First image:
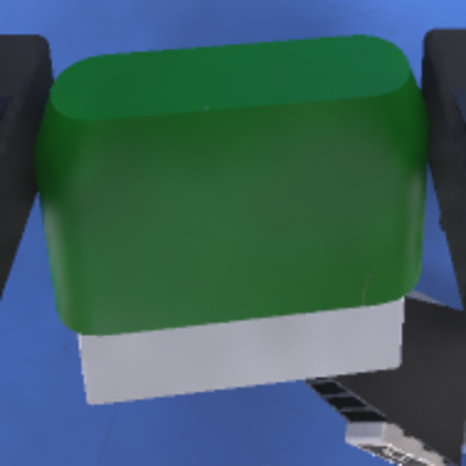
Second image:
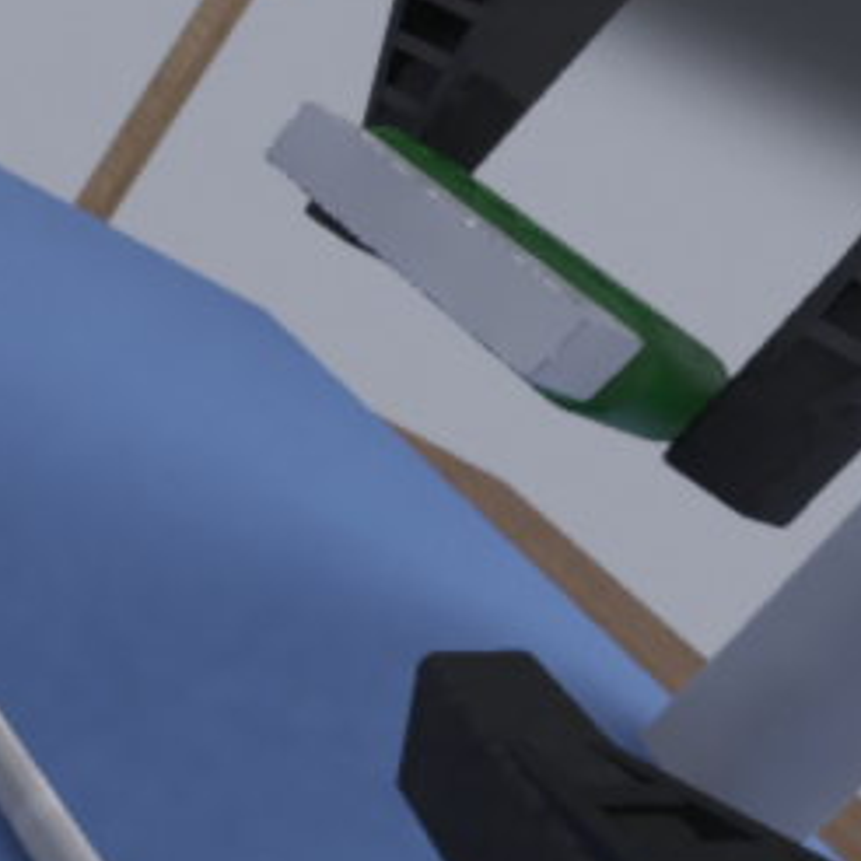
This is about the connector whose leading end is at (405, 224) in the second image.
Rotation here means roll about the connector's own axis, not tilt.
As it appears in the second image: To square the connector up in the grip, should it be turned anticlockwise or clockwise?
anticlockwise
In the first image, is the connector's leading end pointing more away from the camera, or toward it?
away
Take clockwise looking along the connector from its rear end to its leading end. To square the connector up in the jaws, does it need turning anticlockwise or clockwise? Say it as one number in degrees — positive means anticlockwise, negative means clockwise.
-5.3
